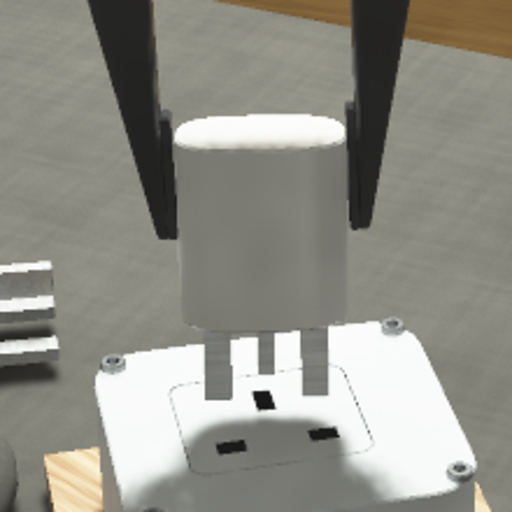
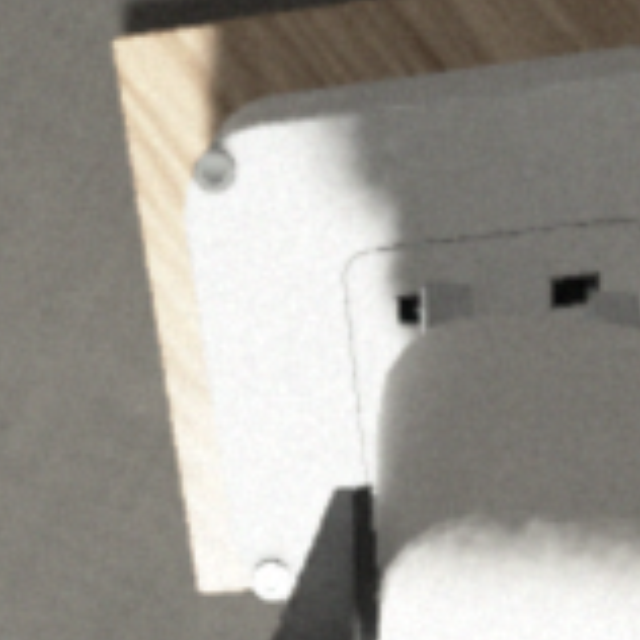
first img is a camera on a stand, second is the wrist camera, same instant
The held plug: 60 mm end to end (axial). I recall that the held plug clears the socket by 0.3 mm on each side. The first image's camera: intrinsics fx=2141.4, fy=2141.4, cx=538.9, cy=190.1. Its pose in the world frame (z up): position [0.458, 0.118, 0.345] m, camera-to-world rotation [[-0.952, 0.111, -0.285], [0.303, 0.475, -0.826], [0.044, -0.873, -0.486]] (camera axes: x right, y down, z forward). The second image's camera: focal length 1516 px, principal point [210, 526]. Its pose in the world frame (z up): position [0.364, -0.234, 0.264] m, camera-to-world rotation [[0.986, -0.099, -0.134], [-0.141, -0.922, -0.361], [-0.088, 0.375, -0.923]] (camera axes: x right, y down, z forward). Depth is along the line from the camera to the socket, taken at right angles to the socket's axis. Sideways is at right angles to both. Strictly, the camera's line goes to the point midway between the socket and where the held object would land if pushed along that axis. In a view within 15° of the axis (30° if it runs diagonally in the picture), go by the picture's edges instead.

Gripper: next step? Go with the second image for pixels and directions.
Swing the held plug's tail end 5 degrees right and 12 degrees closer to the camera, pivoting on its tip. Twist it 10 degrees counterclockwise, as seen from its tail end. Move the held plug 2.2 mm left and 3.5 mm farther from the camera. Then push it straight in.
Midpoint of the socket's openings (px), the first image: [269, 417]
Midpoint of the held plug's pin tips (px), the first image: [266, 381]
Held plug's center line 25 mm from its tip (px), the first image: [264, 280]
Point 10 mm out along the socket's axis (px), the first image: [269, 383]
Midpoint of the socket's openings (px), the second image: [502, 363]
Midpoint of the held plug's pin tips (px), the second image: [518, 361]
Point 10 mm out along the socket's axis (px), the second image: [508, 382]
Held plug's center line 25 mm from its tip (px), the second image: [532, 460]
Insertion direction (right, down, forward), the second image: [0.09, -0.37, 0.92]
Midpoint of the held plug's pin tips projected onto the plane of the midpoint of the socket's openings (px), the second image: [509, 336]
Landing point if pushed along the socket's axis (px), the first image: [267, 427]
